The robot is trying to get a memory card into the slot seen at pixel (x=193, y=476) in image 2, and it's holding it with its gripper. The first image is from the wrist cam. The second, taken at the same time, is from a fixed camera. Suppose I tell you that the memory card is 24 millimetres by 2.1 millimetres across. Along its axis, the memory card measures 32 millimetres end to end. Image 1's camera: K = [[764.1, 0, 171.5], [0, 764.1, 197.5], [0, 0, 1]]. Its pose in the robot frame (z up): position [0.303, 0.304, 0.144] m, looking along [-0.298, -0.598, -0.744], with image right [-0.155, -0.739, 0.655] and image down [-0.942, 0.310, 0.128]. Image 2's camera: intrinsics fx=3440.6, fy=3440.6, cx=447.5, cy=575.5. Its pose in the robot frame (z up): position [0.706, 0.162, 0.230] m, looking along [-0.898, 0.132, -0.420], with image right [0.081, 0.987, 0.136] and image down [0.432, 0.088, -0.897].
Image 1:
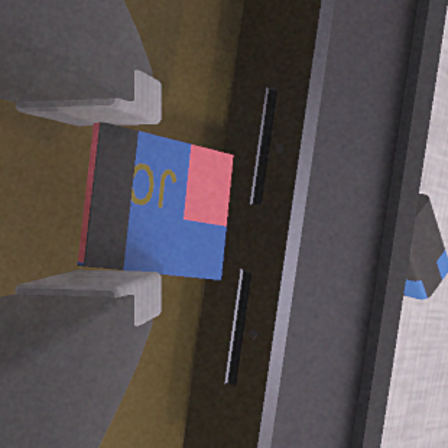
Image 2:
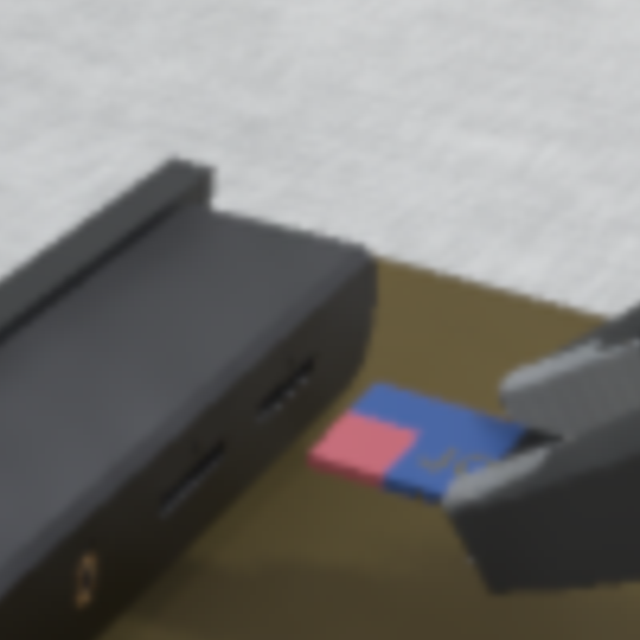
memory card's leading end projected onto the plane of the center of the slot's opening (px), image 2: (236, 397)
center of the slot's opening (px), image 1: (263, 146)
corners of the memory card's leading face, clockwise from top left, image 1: (226, 155), (234, 155), (221, 280), (214, 279)
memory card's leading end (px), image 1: (224, 217)
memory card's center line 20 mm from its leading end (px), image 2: (470, 462)
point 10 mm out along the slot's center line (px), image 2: (260, 493)
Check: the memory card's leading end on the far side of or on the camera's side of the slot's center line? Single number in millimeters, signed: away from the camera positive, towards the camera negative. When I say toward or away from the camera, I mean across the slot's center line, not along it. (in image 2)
10.8
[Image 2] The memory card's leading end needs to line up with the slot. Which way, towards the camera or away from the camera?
towards
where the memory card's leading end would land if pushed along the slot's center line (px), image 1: (278, 220)
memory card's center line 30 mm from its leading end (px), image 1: (98, 195)
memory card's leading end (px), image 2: (341, 423)
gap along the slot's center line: 16.1 mm
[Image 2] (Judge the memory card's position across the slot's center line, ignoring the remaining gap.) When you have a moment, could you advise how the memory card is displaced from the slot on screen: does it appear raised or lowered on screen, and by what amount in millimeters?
Raised, 12.3 mm
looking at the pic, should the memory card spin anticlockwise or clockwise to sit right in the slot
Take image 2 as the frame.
clockwise
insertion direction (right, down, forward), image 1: [0.74, 0.07, 0.67]
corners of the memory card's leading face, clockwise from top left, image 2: (375, 382), (374, 394), (306, 466), (307, 453)
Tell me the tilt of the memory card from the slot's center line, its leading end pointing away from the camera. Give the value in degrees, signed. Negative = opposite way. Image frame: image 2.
3
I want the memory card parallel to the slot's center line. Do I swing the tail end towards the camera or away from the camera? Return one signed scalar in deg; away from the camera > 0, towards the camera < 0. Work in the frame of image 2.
3
